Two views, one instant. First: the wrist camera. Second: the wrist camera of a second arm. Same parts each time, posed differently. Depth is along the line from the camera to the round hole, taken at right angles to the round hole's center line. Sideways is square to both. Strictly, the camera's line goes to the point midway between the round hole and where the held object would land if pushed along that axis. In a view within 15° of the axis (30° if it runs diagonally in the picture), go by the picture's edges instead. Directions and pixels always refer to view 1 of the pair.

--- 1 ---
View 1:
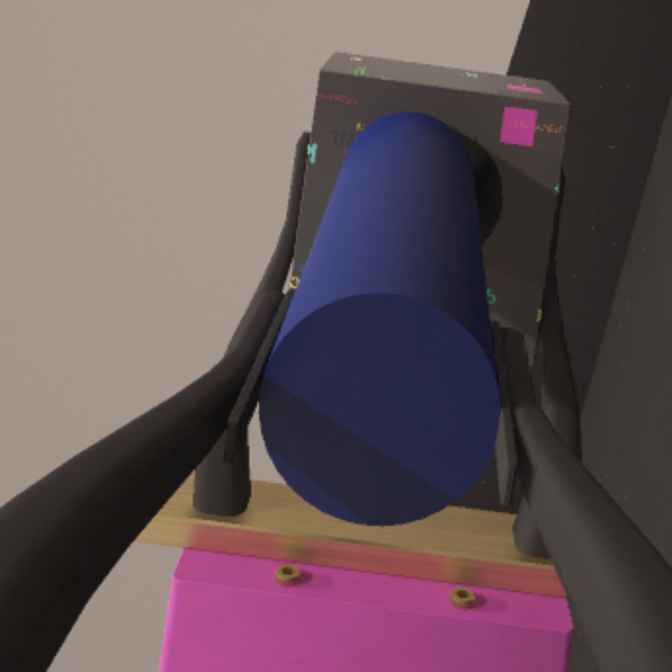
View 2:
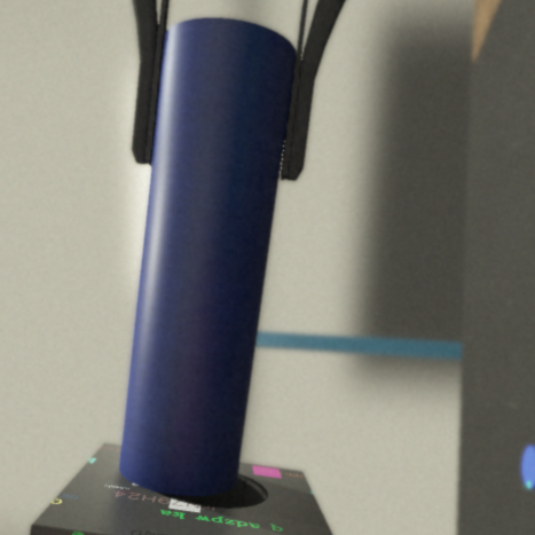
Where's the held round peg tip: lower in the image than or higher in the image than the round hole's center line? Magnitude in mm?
3.9 mm higher

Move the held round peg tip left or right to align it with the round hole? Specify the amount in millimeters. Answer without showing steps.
5.5 mm right

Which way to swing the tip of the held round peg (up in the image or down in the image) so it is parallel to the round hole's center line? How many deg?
3 degrees down
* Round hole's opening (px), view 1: (437, 195)

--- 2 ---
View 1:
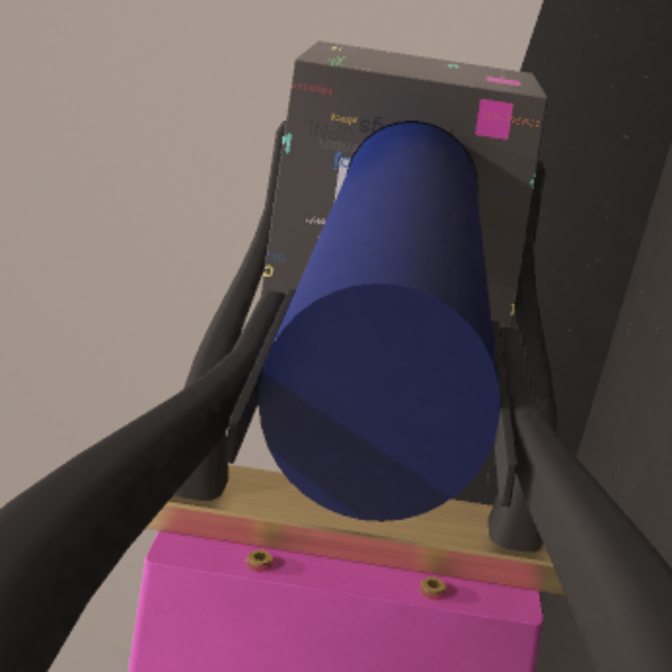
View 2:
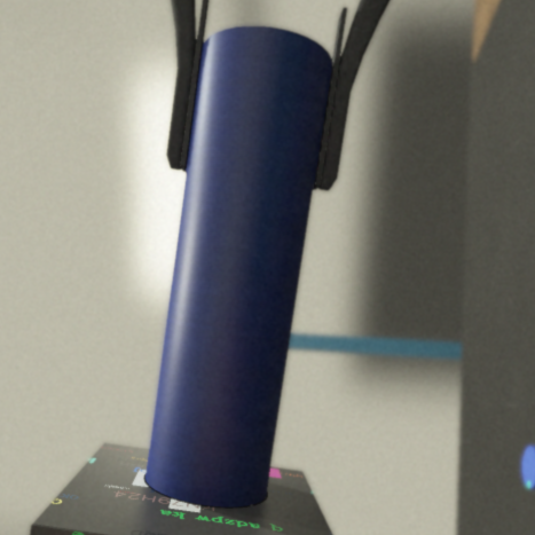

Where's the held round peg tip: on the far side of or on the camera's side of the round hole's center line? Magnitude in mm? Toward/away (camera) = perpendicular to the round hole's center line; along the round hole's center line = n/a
0.0 mm

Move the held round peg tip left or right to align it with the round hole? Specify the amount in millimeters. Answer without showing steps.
0.0 mm

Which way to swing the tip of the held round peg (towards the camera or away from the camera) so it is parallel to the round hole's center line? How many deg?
0 degrees
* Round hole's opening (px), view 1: (411, 187)

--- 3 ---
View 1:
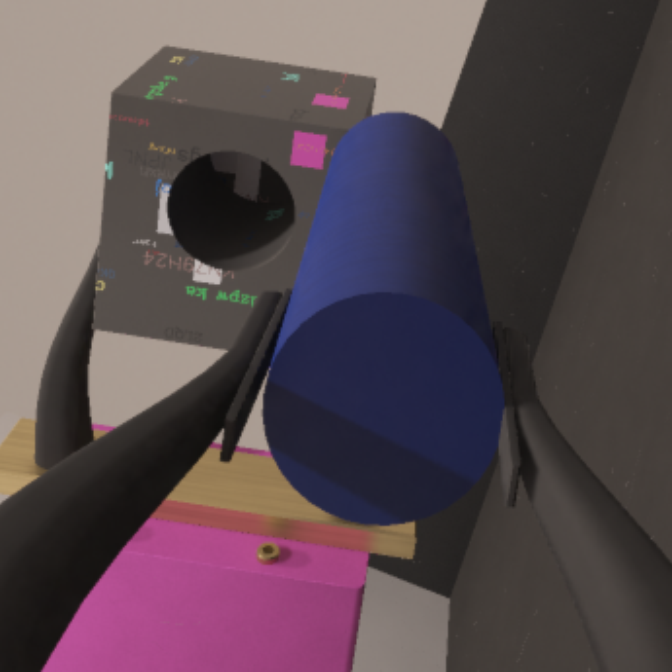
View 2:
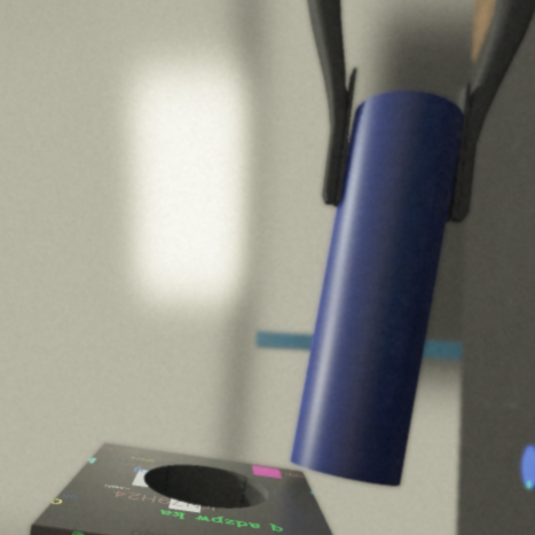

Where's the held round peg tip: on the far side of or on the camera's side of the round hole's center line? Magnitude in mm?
20.4 mm to the camera's side

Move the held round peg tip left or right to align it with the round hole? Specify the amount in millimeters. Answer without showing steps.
26.9 mm left

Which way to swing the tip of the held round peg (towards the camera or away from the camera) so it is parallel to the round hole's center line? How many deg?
8 degrees towards
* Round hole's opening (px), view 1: (231, 212)

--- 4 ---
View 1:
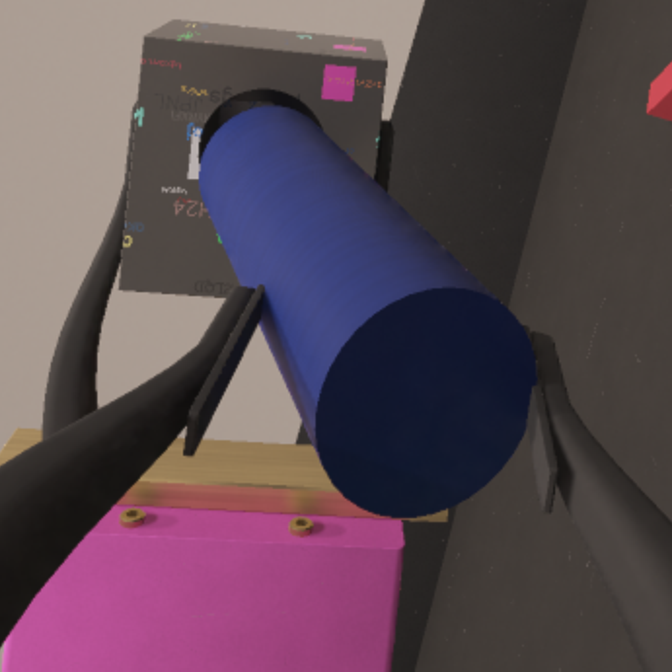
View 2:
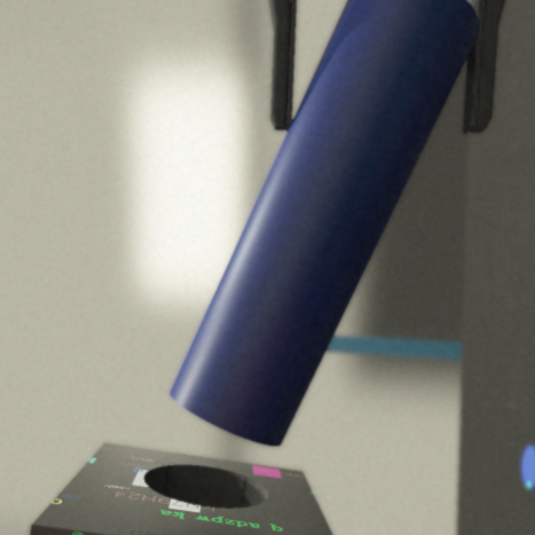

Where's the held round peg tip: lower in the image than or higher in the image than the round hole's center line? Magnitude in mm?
0.2 mm lower

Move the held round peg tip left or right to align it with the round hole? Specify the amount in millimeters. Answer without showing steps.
2.0 mm left

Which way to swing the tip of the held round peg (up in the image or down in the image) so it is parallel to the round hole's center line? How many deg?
3 degrees down
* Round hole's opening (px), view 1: (262, 151)
